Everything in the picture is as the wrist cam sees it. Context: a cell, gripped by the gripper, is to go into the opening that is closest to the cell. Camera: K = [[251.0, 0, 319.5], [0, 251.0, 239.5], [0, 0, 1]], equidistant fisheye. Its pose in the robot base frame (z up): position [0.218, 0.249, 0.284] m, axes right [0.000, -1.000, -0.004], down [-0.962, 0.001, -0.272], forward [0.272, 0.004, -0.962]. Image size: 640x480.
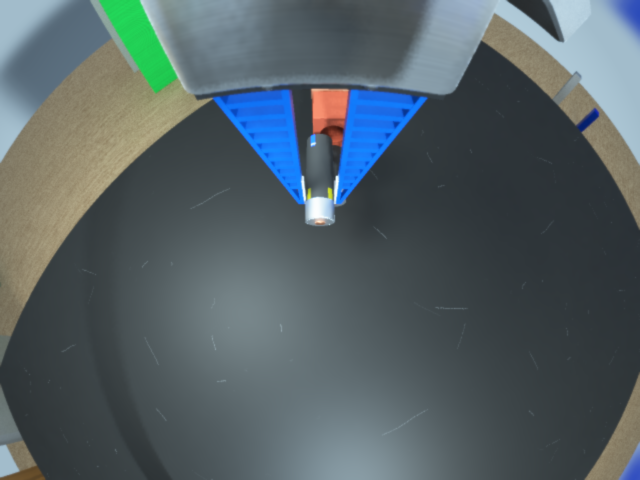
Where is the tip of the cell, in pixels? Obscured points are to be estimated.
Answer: (319, 141)
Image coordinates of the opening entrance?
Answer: (333, 134)
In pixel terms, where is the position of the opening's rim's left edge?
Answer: (319, 134)
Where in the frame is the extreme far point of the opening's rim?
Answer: (333, 142)
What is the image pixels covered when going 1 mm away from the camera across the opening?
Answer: 0.8
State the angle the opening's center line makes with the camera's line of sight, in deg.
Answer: 50 degrees
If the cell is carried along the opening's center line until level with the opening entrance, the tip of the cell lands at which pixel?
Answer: (319, 136)
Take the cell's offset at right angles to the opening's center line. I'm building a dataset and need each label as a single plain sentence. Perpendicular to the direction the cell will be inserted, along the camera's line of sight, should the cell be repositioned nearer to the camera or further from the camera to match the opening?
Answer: It should be repositioned nearer to the camera.
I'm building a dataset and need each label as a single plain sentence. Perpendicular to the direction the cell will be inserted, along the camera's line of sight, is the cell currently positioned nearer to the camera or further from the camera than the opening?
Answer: It is positioned further from the camera.
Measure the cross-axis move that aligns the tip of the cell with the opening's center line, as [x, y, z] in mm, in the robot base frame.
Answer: [0.0, -11.0, 3.5]
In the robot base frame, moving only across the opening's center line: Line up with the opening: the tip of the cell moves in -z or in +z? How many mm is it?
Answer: +z, 3.5 mm
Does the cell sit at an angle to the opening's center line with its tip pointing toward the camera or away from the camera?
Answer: Toward
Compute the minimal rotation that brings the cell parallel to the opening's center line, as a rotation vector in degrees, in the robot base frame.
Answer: [0, 2, 0]
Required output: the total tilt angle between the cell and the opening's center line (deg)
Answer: 2 degrees
